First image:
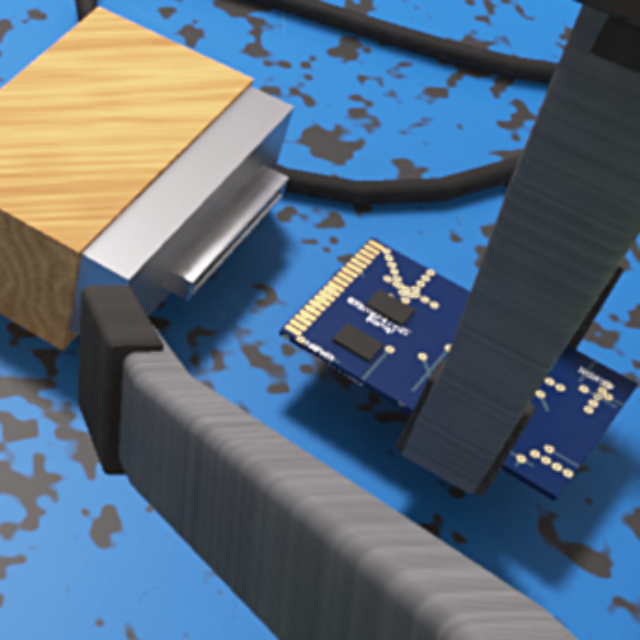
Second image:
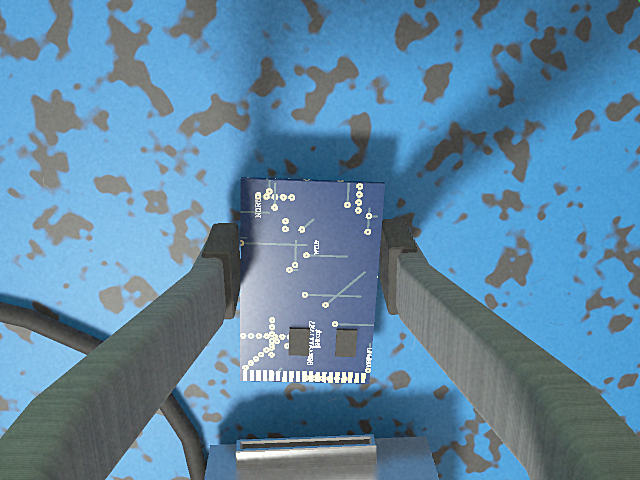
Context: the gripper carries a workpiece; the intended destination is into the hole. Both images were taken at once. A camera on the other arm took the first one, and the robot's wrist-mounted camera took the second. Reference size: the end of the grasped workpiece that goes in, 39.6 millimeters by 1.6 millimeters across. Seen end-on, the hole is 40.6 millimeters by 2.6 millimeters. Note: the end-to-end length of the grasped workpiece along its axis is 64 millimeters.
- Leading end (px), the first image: (326, 284)
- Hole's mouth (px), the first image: (240, 237)
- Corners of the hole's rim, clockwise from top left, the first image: (283, 187), (281, 195), (194, 291), (196, 283)
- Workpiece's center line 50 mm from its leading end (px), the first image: (534, 404)
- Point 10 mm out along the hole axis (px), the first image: (278, 257)
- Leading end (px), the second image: (304, 381)
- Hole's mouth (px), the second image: (306, 442)
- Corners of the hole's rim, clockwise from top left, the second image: (242, 442), (369, 437), (370, 442), (241, 447)
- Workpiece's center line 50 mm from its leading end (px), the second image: (311, 228)
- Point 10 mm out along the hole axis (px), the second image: (305, 415)
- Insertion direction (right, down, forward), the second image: [0.02, 0.94, 0.35]
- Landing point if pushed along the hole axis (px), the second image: (306, 442)
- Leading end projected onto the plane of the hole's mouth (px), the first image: (239, 239)
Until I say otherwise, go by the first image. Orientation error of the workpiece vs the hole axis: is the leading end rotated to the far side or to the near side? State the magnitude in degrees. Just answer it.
Far side, 2.7°
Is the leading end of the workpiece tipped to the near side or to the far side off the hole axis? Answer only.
Far side
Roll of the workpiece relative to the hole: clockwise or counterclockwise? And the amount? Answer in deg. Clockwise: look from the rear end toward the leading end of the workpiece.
Clockwise, 0.8°
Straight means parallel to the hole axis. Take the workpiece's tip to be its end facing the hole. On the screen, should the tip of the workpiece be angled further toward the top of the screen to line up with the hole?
No
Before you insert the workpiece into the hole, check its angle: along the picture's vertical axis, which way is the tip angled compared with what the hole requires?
Up
